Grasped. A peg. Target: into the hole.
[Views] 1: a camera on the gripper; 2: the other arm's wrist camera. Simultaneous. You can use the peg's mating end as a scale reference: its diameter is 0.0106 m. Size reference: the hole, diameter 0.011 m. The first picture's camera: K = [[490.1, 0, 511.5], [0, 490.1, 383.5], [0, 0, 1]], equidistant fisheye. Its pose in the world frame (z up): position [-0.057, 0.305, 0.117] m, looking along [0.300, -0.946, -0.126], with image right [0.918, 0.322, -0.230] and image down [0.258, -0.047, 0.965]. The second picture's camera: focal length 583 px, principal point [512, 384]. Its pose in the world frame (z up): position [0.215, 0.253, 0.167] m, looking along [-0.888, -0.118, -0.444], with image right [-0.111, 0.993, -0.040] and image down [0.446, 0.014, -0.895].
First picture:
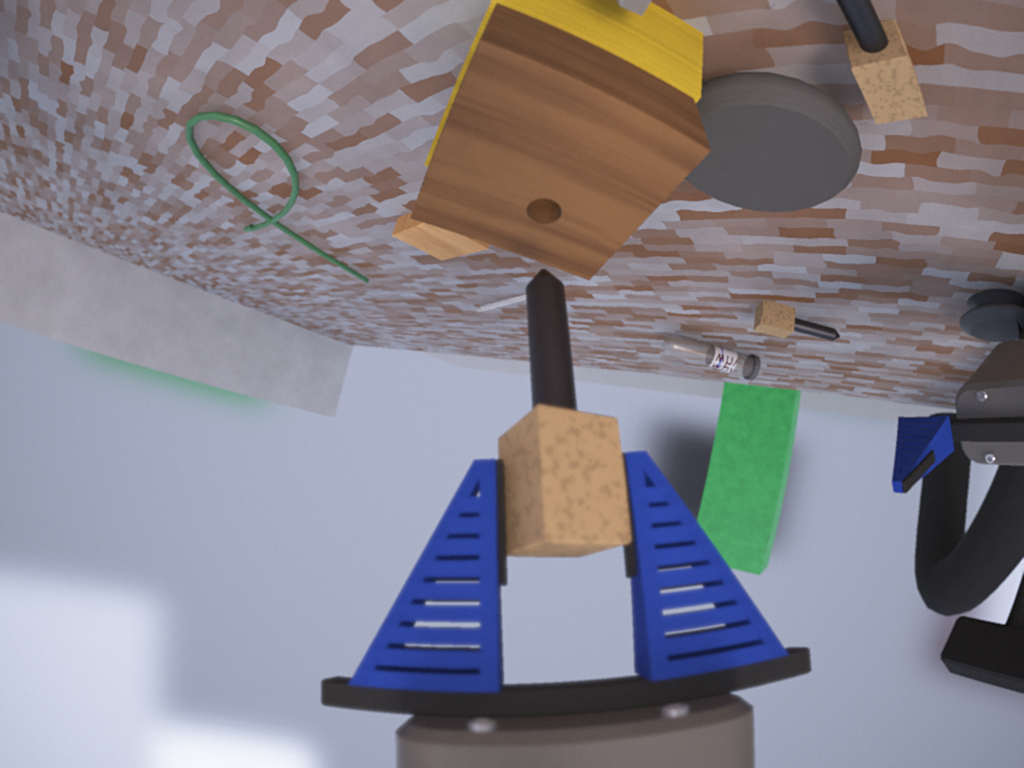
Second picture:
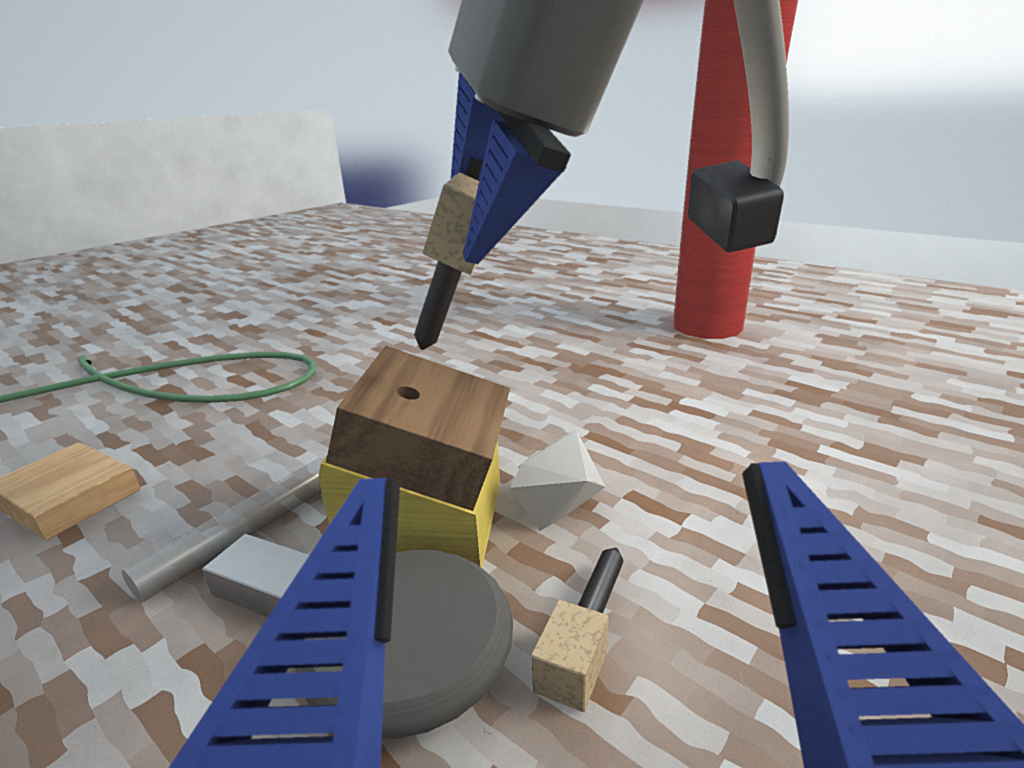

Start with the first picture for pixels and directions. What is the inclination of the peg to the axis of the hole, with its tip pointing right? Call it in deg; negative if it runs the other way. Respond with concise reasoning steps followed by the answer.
Tip at [543, 271]
50 mm back along its center line: [556, 440]
If it were straight, that would be at [527, 440]
The difference has a component of 29.1 px right
At about 4.37 px/mm, that's 29.1 / 4.37 = 6.7 mm
Its tail end leans asin(6.7 / 50) = 8° that way, so its tip points left
Answer: -8

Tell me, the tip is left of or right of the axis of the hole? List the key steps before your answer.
Tip at [543, 271], hole at [544, 211]
Gap along the axis ≈ 24.9 mm
Pushed straight in, it lands at [548, 211]
Its miss has a component of 4.5 px right
Scale that way ≈ 3.22 px/mm
Offset = 4.5 / 3.22 = 1.4 mm
Answer: Right

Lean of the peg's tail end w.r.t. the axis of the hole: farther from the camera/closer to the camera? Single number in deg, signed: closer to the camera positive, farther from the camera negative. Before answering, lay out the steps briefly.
If it were straight, the peg would be seen about 50° from end-on
It's seen about 49° from end-on
Its tail end leans 50 - 49 = 1° closer to the camera, so its tip points farther from the camera
Answer: +1

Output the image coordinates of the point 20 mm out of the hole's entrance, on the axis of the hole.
[539, 258]

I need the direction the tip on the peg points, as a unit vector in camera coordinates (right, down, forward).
[-0.03, -0.88, 0.46]

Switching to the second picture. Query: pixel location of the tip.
[421, 348]

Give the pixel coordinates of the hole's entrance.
[408, 392]

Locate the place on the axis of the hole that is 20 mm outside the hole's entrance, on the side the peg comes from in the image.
[418, 356]

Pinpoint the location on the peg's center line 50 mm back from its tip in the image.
[455, 249]

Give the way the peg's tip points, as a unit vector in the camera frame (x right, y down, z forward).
[-0.36, 0.75, 0.55]

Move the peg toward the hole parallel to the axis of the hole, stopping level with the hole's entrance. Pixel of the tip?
[409, 394]

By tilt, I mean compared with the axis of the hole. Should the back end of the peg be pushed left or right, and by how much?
Left, 3°

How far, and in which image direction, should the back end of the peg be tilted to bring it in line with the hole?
3° to the left
